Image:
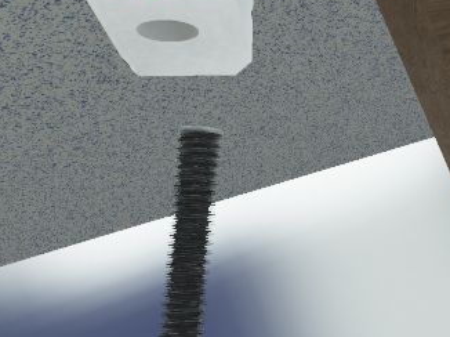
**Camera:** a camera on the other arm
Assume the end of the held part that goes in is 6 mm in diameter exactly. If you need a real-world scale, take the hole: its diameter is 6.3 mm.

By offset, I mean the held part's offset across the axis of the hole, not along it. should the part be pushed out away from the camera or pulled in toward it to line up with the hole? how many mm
pulled in toward the camera, 29.9 mm
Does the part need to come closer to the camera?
Yes.
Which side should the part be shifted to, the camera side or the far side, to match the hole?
The camera side, 29.9 mm.
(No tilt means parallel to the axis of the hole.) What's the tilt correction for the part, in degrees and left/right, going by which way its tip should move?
3.3° left
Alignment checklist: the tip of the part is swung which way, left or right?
right
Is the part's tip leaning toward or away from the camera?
It's leaning toward the camera.
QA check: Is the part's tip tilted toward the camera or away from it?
The tip is tilted 7.8° toward the camera.
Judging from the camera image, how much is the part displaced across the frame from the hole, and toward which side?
4.3 mm toward the right
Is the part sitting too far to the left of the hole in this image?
No
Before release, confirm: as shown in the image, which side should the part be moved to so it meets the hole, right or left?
Left
